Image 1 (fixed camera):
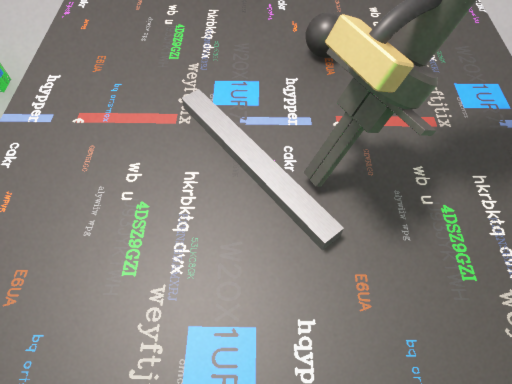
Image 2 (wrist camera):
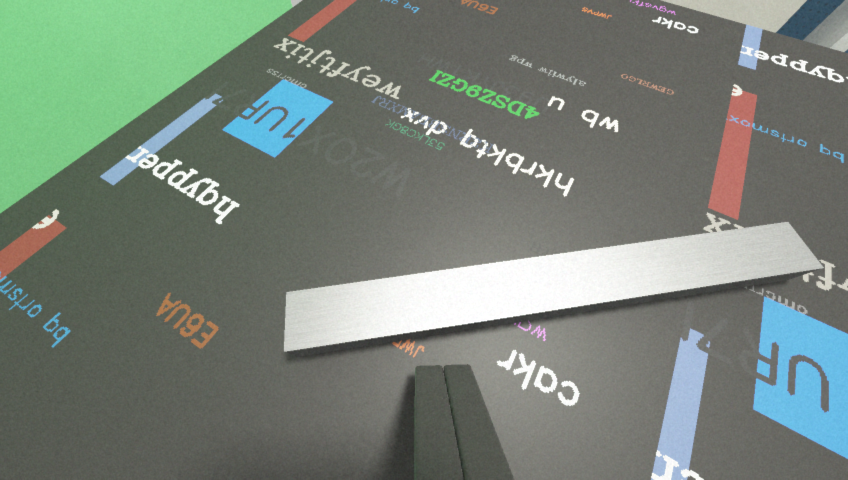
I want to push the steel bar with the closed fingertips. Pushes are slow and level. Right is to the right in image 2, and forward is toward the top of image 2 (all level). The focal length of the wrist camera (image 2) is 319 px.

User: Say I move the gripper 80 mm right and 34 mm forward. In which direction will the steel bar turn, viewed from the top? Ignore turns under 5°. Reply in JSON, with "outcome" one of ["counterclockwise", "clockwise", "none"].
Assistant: {"outcome": "none"}
